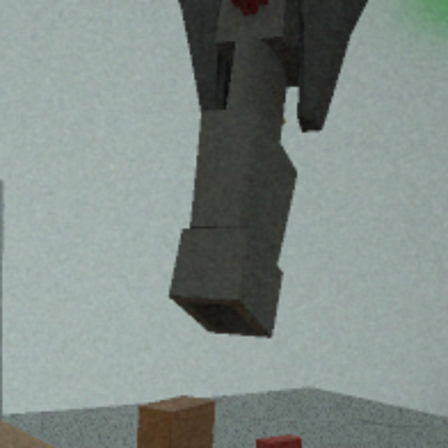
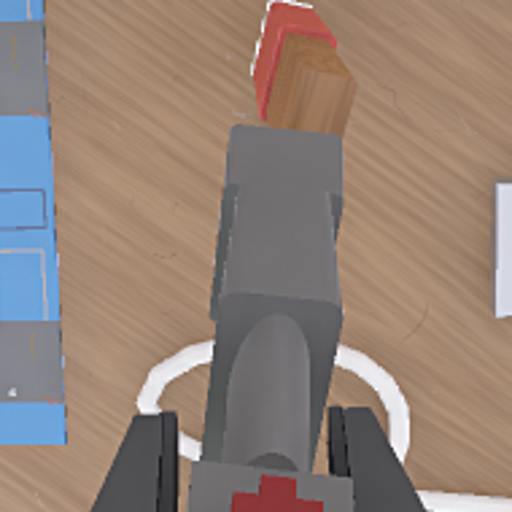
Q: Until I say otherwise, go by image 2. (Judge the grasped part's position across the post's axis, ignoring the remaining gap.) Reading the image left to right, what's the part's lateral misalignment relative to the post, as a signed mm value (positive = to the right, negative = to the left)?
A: -7.1 mm

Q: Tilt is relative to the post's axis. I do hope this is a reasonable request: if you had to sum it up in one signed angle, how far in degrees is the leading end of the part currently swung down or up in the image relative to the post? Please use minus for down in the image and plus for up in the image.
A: +22°

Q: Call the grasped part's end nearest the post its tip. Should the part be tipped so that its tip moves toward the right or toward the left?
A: Its tip should move toward the left.

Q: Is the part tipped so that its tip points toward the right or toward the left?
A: Its tip points toward the right.

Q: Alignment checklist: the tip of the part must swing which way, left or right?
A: left

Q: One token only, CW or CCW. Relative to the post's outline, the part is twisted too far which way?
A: CCW

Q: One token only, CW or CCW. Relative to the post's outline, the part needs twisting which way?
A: CW

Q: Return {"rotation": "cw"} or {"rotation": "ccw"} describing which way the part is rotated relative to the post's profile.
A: {"rotation": "ccw"}

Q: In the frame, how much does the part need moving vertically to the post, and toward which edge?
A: 8.1 mm, toward the top edge

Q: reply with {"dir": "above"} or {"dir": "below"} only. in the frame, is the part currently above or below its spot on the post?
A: {"dir": "below"}

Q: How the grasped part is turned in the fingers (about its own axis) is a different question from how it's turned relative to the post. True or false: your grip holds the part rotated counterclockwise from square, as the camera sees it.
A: False
